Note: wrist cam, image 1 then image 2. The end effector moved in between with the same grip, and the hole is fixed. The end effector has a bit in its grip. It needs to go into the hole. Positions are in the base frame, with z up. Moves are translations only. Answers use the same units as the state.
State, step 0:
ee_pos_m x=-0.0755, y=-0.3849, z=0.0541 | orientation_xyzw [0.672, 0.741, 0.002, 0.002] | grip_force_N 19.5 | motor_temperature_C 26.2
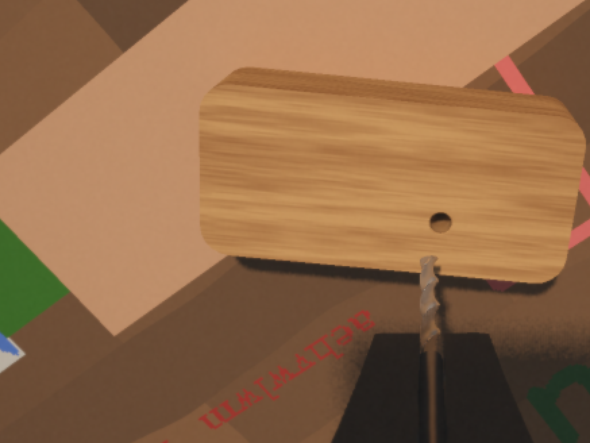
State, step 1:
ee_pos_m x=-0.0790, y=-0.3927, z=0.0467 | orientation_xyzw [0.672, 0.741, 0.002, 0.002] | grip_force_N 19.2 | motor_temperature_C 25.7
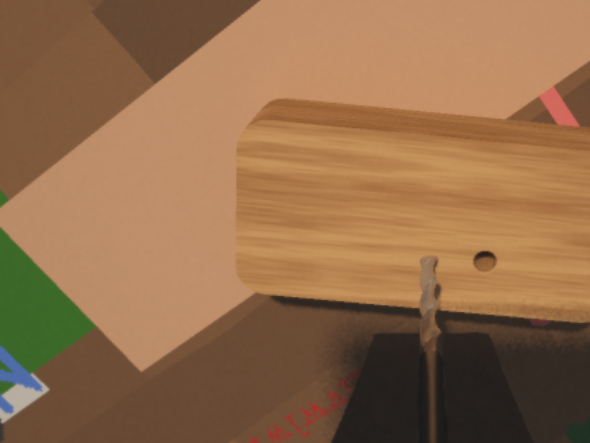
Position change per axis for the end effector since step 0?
x=-0.0035, y=-0.0078, z=-0.0074
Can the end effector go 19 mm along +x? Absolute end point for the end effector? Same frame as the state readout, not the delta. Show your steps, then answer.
Now at x=-0.0790, y=-0.3927, z=0.0467
Move by x=0.0190, y=0.0000, z=0.0000
x: -0.0790 + 0.0190 = -0.0600
y: -0.3927 + 0.0000 = -0.3927
z: 0.0467 + 0.0000 = 0.0467
Final answer: x=-0.0600, y=-0.3927, z=0.0467
